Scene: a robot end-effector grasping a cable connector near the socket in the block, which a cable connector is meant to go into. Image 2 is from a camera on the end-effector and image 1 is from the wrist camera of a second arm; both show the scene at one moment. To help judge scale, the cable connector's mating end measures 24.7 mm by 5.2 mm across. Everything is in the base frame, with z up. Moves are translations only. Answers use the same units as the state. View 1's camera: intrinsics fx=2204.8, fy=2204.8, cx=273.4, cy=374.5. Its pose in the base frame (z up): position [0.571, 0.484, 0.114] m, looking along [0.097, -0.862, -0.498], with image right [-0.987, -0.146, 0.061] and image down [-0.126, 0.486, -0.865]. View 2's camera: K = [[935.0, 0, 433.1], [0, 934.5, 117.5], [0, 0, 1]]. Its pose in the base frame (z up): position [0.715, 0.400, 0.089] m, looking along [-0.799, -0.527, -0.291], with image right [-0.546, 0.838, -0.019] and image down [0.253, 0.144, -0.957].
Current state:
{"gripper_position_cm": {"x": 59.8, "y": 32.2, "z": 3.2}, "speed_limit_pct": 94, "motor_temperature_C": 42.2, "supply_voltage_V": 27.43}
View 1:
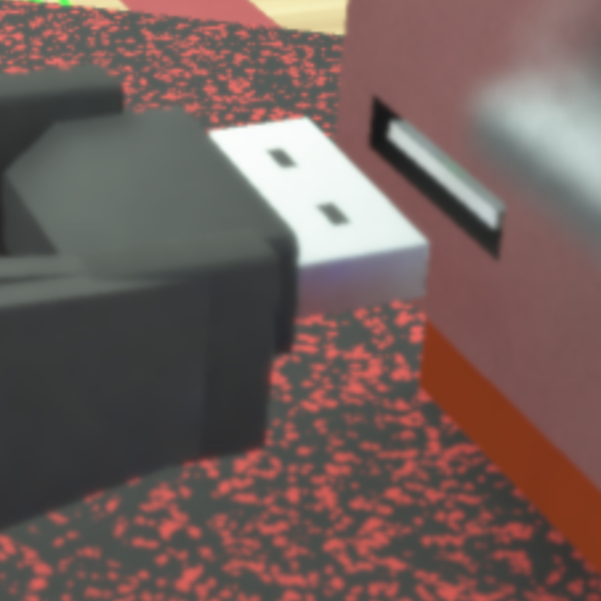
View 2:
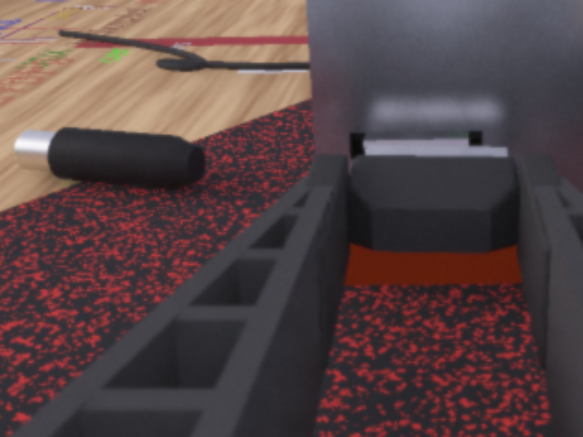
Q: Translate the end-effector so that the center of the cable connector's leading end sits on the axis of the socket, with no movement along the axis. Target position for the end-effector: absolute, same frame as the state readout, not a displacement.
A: {"x": 60.0, "y": 31.9, "z": 3.2}
